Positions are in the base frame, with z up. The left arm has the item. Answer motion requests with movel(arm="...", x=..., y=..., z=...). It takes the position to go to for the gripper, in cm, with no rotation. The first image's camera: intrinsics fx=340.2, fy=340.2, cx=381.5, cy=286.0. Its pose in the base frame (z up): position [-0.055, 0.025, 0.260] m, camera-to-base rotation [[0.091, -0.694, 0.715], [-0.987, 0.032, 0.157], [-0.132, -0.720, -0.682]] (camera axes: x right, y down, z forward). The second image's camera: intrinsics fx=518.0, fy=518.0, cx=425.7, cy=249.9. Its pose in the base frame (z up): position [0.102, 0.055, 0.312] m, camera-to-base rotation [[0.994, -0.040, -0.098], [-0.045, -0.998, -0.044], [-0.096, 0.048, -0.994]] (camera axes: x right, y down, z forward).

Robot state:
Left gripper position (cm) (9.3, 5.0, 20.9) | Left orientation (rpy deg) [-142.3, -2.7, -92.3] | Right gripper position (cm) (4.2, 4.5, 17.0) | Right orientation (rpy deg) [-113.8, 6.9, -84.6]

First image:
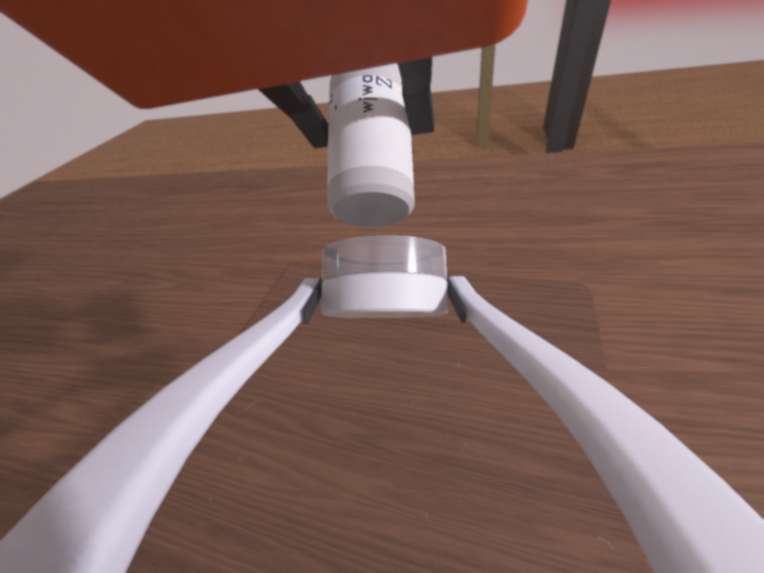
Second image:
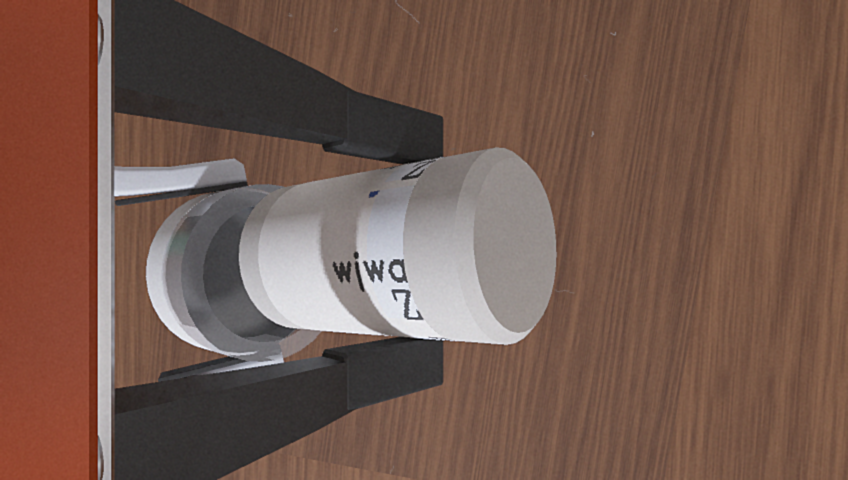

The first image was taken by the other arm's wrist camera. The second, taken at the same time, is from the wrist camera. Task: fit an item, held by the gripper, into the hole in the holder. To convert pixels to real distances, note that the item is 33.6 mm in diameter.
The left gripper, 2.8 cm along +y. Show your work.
Now at (9.3, 5.0, 20.9)
Move by (0.0, 2.8, 0.0)
x: 9.3 + 0.0 = 9.3
y: 5.0 + 2.8 = 7.8
z: 20.9 + 0.0 = 20.9
So: movel(arm="left", x=9.3, y=7.8, z=20.9)
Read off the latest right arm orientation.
[-113.8, 6.9, -84.6]
